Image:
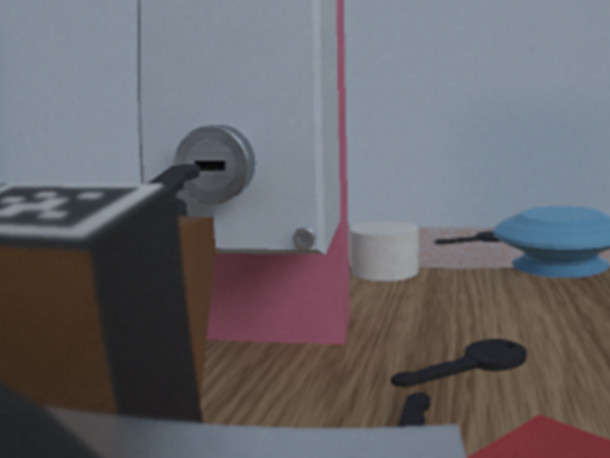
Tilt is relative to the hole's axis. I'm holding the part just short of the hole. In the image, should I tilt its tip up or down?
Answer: Down
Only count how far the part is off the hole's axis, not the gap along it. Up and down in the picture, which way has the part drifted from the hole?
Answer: Up
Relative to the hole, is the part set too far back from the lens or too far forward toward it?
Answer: Too far back from the lens, 0.8 mm.
